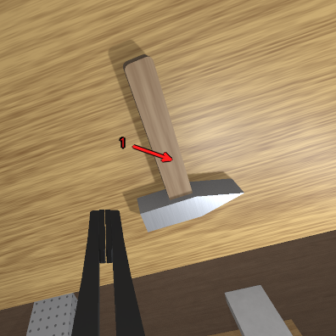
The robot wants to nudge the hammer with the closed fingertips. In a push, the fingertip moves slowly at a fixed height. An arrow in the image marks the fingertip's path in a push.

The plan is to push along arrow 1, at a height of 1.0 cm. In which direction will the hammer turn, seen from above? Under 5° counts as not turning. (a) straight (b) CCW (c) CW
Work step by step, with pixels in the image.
The push goes from (133, 146) to (170, 159).
In the image, it goes mostly right.
The center of mass is at (177, 198).
The push's line passes above the center of mass.
Pushing right, above the center of mass, turns it clockwise.
Answer: c
